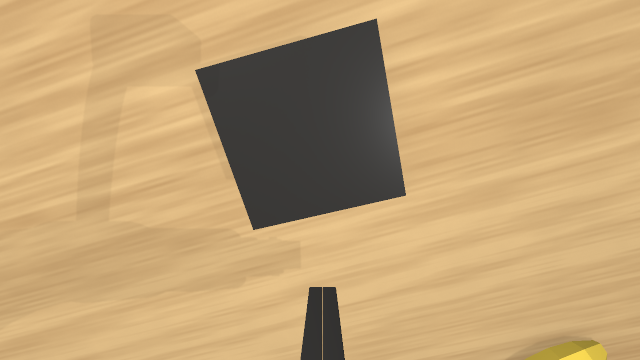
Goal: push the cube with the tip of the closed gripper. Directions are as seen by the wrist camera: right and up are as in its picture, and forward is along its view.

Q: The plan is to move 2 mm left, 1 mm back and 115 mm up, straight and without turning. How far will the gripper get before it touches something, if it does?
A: About 49 mm
